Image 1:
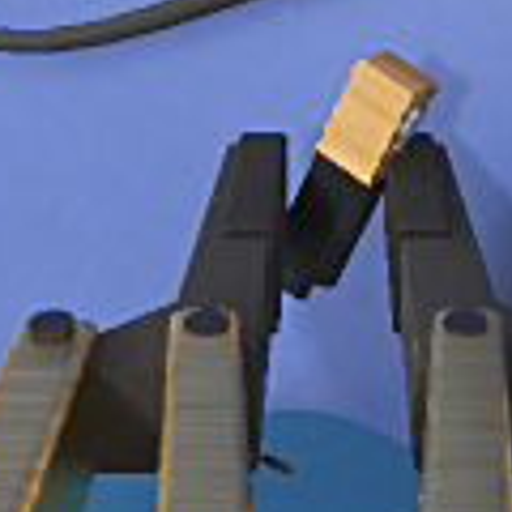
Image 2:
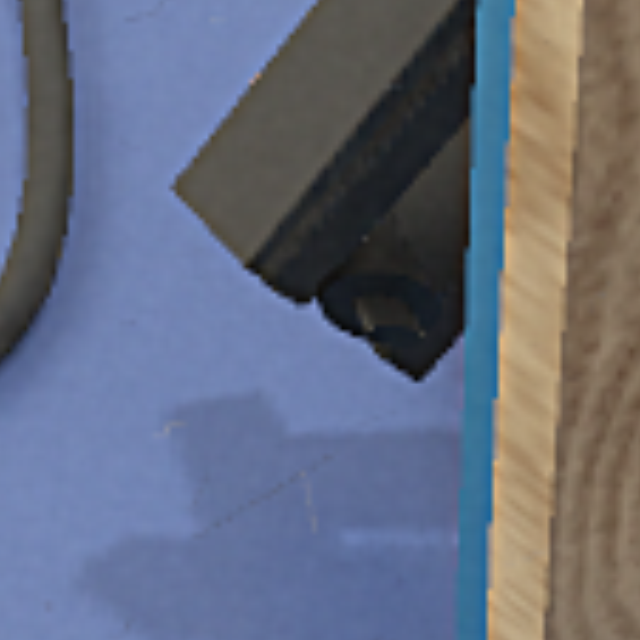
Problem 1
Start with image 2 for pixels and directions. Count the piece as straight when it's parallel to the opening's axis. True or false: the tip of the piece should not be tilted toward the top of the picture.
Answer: False

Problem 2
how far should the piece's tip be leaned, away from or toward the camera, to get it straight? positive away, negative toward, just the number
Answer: +16°

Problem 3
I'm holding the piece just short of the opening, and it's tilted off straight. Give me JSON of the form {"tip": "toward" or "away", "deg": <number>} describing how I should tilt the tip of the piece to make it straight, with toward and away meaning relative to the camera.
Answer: {"tip": "away", "deg": 16}

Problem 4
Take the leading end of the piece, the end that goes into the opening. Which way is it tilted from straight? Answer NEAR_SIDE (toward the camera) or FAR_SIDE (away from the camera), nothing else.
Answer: NEAR_SIDE

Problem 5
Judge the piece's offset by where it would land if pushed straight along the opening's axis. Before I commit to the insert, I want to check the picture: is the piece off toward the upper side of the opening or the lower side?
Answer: It's off toward the upper side in the picture.

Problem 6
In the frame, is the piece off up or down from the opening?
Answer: up

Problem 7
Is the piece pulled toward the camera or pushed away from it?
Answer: pulled
